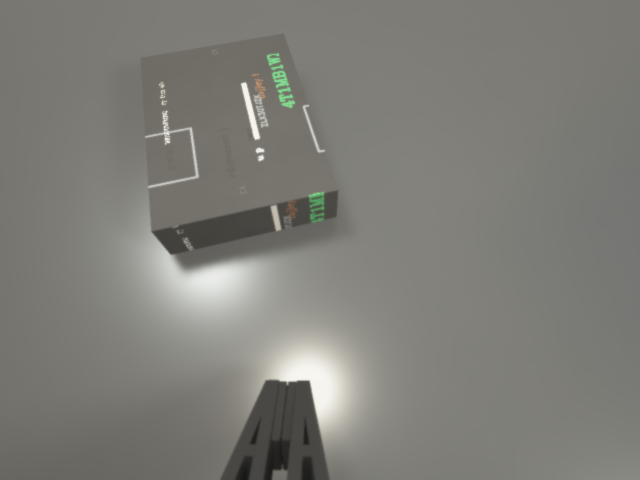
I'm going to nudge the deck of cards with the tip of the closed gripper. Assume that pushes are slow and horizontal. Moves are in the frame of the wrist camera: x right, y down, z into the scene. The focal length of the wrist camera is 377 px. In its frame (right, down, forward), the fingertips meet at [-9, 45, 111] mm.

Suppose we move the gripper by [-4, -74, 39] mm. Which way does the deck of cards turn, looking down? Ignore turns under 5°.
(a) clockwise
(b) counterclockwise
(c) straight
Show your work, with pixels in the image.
The push goes from [288, 394] to [287, 169].
In the image, it goes mostly up.
The center of mass is at [233, 132]. Projected to the push's height, it's at [234, 136].
The push's line passes right of the center of mass.
Pushing up, right of the center of mass, turns it counterclockwise.
Answer: b
